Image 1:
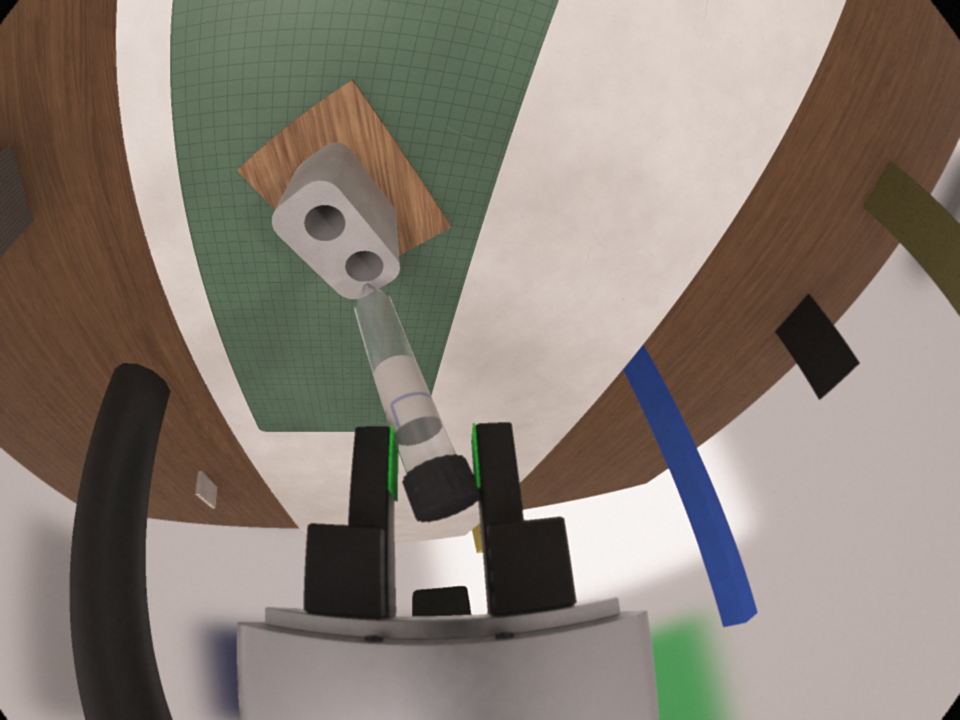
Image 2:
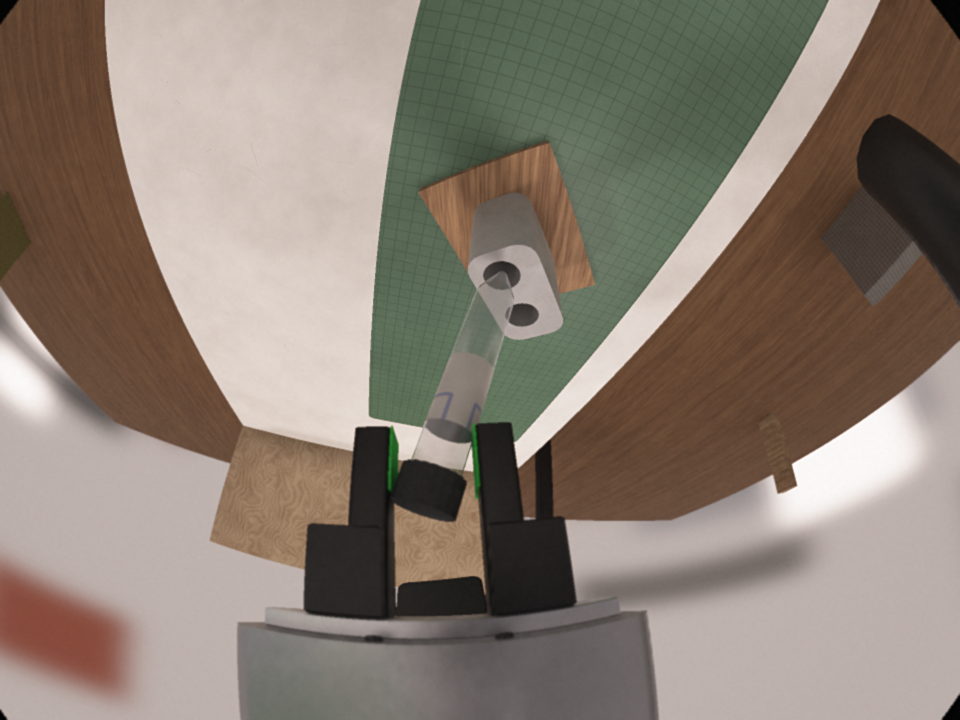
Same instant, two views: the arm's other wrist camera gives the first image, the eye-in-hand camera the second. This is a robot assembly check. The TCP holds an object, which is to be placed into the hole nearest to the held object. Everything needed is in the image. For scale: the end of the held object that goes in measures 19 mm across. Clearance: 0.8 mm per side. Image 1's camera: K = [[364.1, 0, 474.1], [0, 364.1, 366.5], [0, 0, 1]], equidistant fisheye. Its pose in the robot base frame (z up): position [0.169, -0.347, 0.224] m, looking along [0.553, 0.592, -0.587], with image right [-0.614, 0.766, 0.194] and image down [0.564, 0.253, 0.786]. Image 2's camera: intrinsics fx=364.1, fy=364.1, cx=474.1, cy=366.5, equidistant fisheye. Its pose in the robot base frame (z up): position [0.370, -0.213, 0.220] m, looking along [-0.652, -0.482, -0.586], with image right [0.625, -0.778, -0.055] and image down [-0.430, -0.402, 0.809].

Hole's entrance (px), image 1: (364, 266)
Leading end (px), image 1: (366, 286)
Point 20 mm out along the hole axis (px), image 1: (363, 290)
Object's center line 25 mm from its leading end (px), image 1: (376, 316)
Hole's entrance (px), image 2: (501, 275)
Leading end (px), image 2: (502, 274)
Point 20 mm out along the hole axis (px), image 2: (501, 301)
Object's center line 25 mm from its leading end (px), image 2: (491, 308)
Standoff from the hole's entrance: 8 mm
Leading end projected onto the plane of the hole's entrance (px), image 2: (502, 265)
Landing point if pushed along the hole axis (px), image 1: (367, 277)
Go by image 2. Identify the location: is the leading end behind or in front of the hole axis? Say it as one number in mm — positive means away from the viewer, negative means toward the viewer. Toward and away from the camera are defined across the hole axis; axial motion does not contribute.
-7
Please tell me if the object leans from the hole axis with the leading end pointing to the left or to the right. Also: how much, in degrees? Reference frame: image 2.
12.2° right
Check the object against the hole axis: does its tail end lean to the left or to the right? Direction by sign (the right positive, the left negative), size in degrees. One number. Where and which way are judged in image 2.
-12.2
